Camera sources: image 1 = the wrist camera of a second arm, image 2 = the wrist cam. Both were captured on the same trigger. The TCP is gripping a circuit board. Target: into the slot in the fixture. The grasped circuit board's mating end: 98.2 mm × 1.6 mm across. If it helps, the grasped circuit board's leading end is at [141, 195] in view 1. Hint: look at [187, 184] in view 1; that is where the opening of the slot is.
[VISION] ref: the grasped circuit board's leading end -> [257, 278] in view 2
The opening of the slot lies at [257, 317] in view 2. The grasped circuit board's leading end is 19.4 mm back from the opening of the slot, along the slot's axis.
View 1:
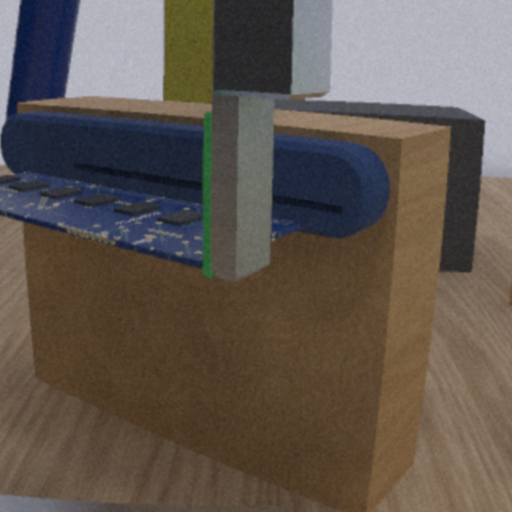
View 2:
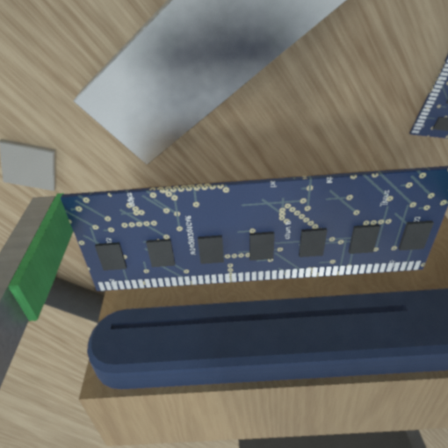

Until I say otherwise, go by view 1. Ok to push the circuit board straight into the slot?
Yes. It's lined up and straight, so guide it straight in.
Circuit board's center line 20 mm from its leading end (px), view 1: [85, 209]
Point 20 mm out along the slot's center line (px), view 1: [139, 196]
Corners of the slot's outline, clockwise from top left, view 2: [117, 323], [399, 305], [402, 311], [115, 329]
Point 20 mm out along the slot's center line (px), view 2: [257, 277]
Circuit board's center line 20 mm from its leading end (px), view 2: [257, 229]
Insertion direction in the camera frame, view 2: [0.07, 0.80, 0.60]
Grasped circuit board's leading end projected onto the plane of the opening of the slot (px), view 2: [257, 317]
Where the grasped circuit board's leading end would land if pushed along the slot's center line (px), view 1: [187, 184]
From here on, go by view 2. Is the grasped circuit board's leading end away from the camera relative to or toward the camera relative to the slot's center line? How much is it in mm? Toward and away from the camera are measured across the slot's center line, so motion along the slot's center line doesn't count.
0.0 mm
